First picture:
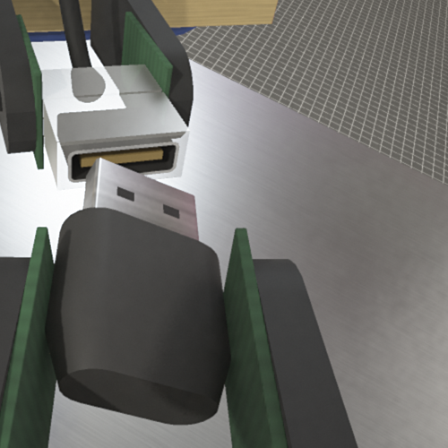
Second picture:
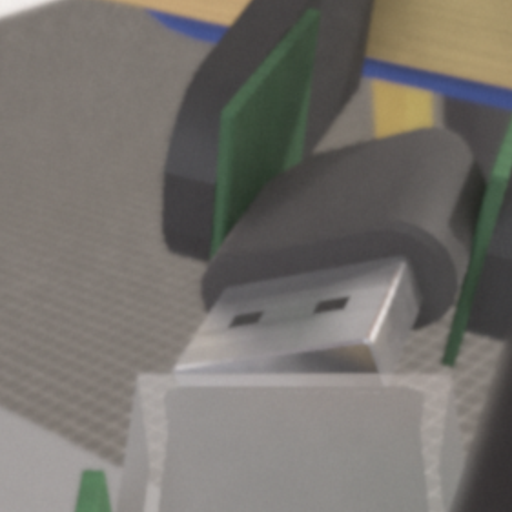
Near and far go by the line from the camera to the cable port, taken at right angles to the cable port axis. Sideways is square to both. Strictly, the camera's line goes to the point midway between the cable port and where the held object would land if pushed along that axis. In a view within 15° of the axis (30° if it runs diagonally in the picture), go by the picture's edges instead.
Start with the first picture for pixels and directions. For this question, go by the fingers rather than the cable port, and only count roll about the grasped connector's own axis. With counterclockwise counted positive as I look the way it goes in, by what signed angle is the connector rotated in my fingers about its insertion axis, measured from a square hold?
-28°
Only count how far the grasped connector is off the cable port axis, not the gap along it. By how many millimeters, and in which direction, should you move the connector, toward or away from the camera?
1.4 mm toward the camera
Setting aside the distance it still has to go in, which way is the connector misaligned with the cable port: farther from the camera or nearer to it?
Farther
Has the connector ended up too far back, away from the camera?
Yes
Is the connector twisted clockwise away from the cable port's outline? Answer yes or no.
Yes
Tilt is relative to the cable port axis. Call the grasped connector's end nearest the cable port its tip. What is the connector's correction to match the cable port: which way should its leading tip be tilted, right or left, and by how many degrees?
Left, 17 degrees
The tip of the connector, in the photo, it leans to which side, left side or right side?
right
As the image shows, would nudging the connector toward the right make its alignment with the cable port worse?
Yes
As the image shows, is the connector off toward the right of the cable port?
Yes
